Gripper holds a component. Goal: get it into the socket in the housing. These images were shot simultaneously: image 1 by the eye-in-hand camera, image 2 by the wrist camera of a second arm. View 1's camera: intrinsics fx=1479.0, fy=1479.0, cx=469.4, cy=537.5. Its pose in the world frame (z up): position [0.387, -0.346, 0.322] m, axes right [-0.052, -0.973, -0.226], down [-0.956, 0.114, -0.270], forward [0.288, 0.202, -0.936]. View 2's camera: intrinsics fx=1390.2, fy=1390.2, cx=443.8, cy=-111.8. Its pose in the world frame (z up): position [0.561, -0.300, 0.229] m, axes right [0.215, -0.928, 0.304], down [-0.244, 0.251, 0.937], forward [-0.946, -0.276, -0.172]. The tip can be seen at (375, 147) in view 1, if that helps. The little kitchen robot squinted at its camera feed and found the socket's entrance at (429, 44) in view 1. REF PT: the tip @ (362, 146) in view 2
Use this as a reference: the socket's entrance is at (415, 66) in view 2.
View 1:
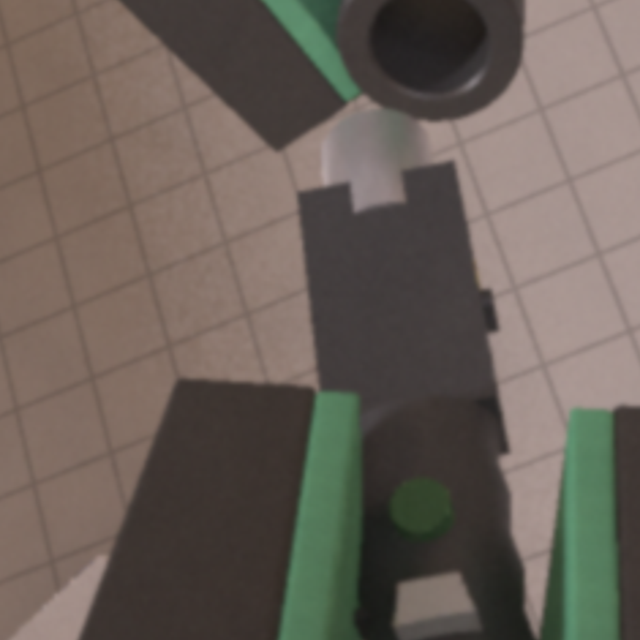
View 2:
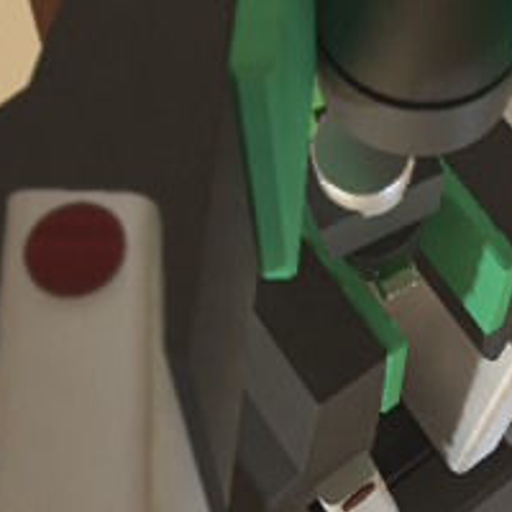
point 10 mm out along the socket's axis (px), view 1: (422, 118)
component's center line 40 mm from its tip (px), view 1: (446, 618)
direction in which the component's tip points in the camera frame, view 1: [-0.14, -0.87, 0.48]
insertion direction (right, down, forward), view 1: [0.04, -0.77, 0.64]
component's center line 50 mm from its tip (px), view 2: (373, 234)
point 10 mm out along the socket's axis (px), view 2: (408, 127)
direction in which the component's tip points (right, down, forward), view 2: [0.03, -0.37, -0.93]
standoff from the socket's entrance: 12.0 mm
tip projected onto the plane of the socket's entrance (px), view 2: (367, 74)
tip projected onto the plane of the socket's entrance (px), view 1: (387, 58)

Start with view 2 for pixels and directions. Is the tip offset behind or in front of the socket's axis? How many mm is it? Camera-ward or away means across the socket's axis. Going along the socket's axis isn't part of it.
in front, 1.1 mm

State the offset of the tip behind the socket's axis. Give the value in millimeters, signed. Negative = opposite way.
-1.1

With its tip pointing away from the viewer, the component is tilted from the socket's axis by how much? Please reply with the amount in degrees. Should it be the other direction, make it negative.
-15
